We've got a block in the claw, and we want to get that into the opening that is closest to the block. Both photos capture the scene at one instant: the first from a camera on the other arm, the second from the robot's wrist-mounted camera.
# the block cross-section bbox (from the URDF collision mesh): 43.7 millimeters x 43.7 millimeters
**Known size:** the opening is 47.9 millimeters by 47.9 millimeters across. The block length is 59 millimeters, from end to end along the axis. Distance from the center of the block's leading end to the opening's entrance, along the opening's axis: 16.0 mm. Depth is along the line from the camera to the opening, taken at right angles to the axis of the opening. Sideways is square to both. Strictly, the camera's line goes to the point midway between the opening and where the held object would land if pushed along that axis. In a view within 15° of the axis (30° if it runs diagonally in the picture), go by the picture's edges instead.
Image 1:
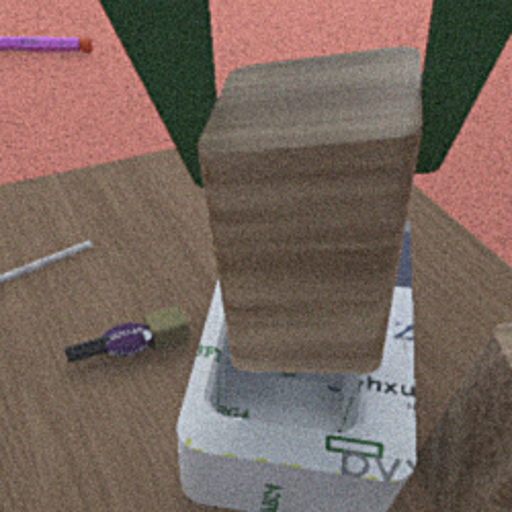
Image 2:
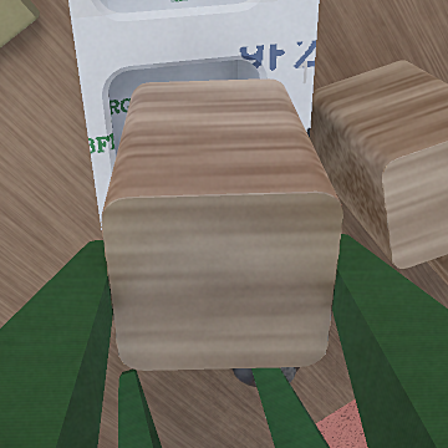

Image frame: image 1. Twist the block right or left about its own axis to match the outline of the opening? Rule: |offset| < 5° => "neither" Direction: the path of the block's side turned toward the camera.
neither
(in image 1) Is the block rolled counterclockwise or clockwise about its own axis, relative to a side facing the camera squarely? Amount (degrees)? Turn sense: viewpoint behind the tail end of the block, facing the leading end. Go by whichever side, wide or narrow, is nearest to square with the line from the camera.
5° clockwise
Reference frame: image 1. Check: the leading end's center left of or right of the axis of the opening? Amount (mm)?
3 mm right
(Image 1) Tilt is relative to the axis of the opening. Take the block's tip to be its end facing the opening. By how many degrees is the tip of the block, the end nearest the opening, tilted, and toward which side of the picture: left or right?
10° to the right
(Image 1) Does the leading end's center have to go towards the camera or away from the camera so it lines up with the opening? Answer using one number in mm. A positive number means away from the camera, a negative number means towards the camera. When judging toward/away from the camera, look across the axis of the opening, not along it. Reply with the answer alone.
-3
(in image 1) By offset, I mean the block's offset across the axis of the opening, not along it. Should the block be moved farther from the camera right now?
No
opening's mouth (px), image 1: (289, 365)
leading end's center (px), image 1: (309, 322)
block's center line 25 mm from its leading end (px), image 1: (310, 247)
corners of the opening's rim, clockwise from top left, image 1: (231, 309), (363, 326), (358, 432), (206, 409)
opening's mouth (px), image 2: (188, 138)
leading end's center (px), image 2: (209, 150)
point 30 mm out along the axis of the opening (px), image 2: (207, 185)
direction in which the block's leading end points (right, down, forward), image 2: [0.00, -0.45, 0.89]
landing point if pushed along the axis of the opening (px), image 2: (199, 128)
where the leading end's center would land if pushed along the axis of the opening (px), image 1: (301, 360)
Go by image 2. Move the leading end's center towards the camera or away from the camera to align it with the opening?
away
